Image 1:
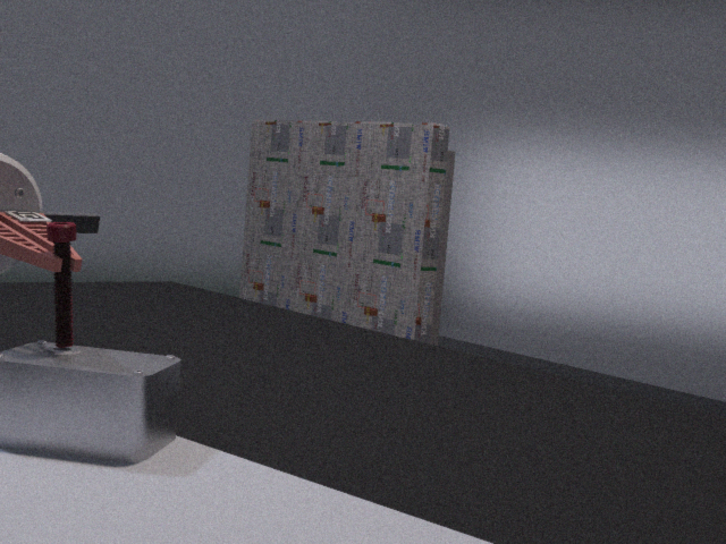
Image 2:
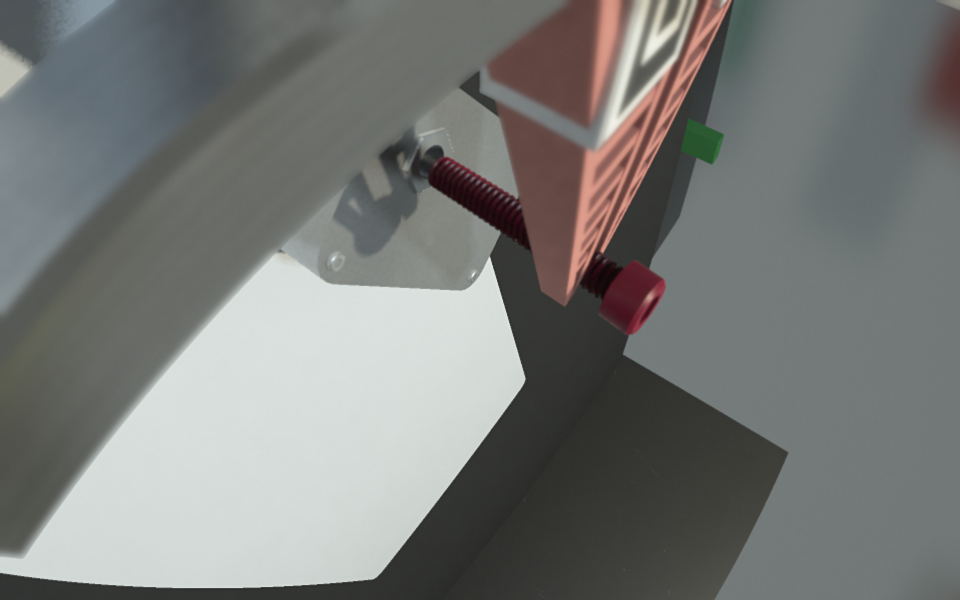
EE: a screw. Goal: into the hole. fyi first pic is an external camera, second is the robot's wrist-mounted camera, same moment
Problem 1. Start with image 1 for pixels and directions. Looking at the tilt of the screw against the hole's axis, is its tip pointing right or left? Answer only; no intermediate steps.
right
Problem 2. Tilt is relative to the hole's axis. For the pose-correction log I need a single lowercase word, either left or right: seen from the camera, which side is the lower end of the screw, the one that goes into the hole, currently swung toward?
right
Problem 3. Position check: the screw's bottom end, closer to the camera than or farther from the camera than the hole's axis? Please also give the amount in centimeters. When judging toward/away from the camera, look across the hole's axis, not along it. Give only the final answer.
0.18 cm closer
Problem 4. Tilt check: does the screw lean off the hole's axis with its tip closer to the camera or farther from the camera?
farther
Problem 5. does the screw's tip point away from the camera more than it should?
yes
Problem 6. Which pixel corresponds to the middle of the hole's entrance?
(62, 349)
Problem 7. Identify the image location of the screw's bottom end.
(64, 345)
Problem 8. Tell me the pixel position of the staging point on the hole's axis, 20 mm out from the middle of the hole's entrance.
(64, 305)
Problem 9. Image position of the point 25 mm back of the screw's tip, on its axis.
(63, 290)
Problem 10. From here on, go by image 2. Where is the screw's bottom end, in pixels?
(439, 171)
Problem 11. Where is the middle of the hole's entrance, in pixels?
(431, 162)
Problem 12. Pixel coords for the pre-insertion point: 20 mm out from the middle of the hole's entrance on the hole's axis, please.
(504, 195)
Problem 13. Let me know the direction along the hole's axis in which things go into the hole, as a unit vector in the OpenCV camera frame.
[-0.79, -0.47, 0.39]
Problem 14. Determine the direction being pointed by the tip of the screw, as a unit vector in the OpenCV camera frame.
[-0.73, -0.56, 0.41]
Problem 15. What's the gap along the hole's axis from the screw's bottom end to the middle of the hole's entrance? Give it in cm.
0.19 cm
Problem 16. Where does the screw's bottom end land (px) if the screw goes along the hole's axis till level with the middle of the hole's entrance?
(433, 168)
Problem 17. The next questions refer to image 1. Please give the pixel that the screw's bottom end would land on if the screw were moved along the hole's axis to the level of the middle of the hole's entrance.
(64, 349)
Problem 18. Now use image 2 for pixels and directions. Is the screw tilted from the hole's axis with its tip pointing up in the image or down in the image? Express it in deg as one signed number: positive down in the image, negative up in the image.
-5.7
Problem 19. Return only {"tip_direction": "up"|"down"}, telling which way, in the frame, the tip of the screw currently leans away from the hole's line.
{"tip_direction": "up"}
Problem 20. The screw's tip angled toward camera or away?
away
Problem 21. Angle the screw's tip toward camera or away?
toward
